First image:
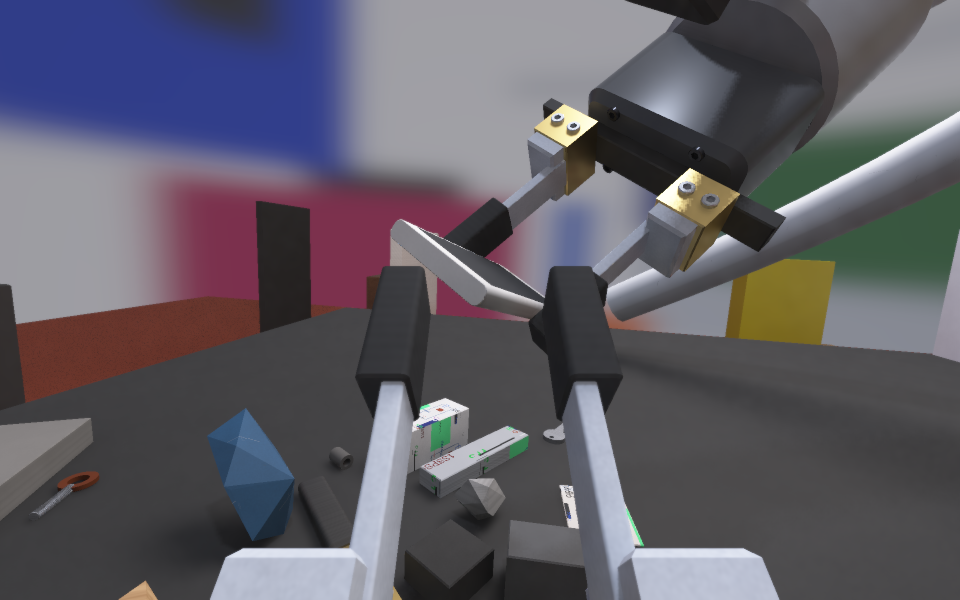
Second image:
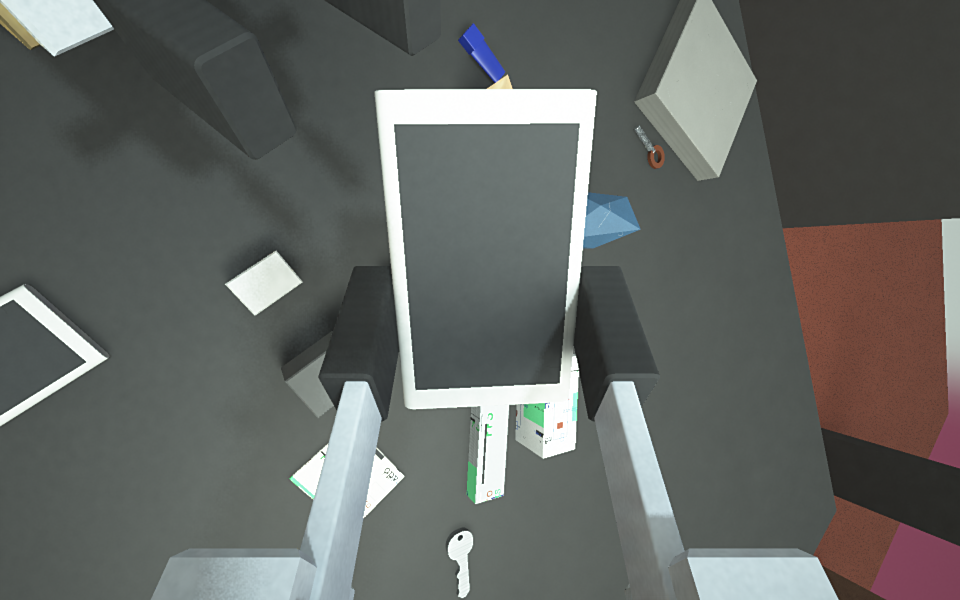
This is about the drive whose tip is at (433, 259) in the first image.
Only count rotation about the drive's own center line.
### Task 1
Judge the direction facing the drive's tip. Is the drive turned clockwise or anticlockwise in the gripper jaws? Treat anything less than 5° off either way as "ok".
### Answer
ok
